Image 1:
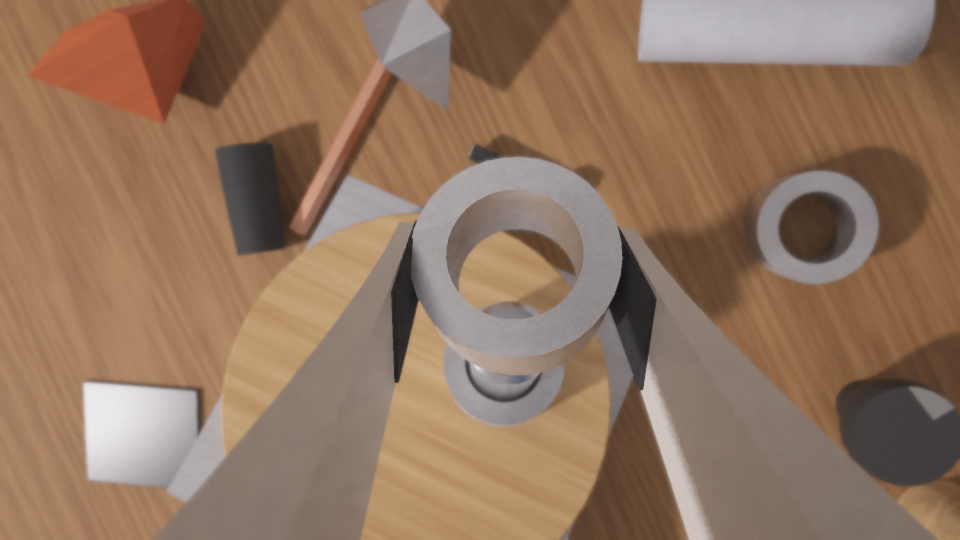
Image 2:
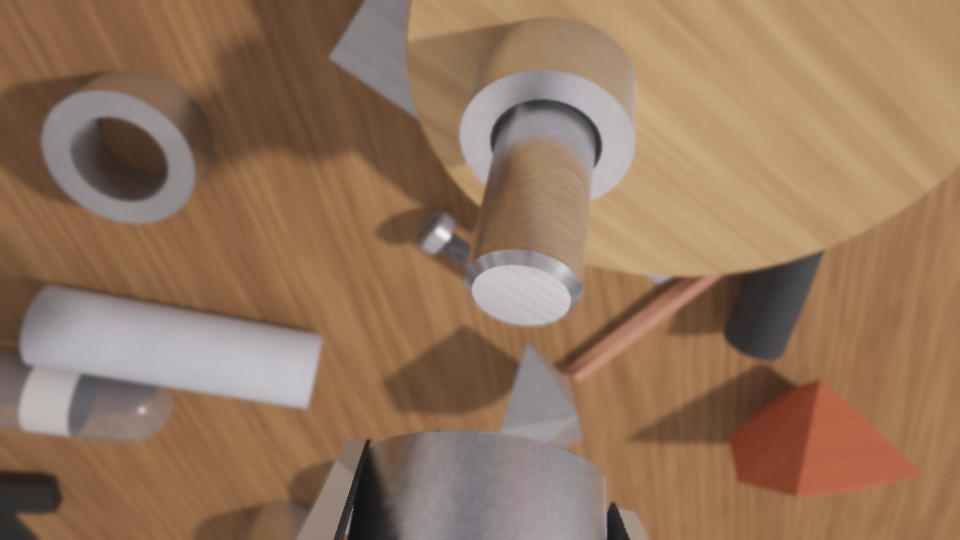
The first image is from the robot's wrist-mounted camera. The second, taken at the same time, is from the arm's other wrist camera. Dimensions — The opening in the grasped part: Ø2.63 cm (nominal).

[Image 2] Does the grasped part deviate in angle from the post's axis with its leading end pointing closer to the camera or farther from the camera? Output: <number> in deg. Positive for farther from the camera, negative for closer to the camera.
-3
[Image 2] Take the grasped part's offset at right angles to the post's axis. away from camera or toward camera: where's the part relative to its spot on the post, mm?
away from camera, 7.1 mm
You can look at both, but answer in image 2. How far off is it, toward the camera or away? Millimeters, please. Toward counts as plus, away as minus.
-7.1 mm
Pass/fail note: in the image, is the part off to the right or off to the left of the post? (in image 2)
Off to the left
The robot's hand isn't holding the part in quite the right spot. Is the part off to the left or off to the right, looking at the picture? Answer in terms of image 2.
It's off to the left.
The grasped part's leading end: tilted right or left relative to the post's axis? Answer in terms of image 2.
left
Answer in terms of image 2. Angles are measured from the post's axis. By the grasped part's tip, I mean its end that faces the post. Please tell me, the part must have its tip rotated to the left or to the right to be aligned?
To the right.
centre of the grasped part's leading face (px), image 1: (517,284)
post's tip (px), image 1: (509,340)
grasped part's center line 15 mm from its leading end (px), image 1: (515,262)
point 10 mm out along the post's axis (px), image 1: (511,334)
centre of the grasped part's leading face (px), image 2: (483,475)
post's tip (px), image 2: (520,296)
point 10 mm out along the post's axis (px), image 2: (513,340)
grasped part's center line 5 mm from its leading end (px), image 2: (480,506)
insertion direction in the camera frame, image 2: [0.17, -0.77, 0.61]
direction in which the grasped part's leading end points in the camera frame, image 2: [0.10, -0.81, 0.58]
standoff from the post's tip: 32.8 mm
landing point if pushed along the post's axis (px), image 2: (510,316)
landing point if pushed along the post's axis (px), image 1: (510,314)
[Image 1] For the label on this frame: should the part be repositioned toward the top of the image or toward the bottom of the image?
Bottom
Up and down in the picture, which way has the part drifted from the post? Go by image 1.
Up
